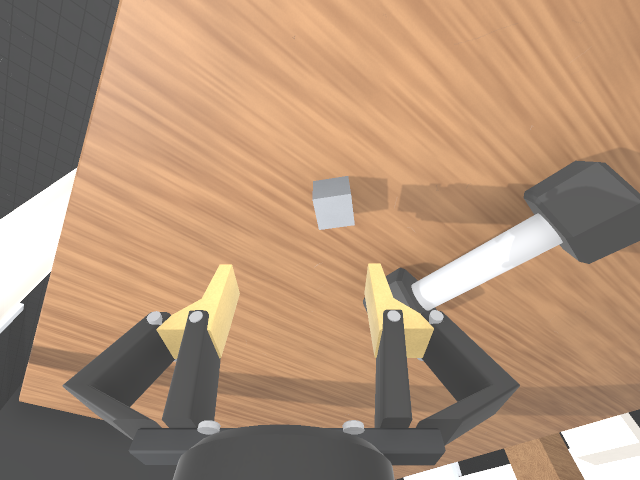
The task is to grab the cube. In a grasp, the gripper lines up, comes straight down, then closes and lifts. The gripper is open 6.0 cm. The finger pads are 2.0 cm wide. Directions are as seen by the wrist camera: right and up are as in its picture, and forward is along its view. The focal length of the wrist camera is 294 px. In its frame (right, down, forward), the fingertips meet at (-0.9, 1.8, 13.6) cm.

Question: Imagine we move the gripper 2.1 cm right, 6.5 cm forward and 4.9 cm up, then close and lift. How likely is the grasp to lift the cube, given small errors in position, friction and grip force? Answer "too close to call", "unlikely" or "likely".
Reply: likely

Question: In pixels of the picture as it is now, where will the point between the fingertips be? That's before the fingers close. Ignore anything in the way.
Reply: (338, 195)

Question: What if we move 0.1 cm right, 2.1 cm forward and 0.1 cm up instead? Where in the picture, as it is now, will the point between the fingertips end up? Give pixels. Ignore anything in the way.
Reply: (306, 272)

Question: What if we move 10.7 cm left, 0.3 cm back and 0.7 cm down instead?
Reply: (63, 296)
